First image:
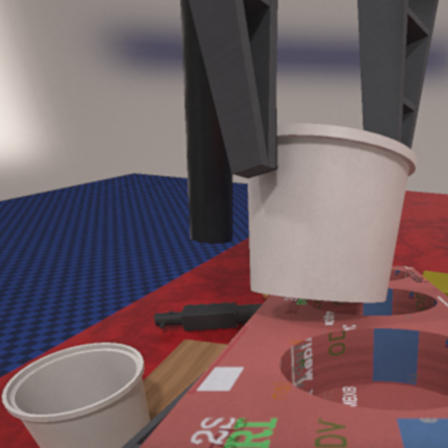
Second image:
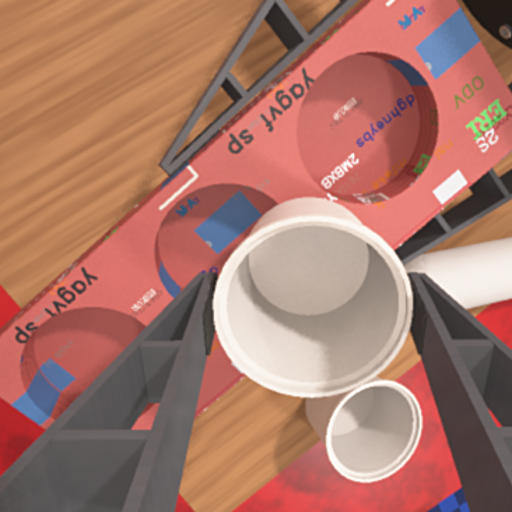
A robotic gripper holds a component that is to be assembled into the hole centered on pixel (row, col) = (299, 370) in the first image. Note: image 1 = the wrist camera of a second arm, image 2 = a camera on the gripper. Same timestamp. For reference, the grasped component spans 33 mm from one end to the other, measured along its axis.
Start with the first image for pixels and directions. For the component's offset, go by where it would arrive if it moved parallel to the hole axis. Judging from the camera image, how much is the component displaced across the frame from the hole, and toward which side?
14 mm toward the left

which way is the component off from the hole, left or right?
left

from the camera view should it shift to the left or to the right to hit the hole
to the right

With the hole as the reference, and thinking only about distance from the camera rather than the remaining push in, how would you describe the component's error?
Closer to the camera than the target

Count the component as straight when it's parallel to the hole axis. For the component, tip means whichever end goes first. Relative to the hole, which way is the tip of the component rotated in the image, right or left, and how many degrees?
Left, 4.9 degrees

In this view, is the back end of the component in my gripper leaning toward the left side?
No

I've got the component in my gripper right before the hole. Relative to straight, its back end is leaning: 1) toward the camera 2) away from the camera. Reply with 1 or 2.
2
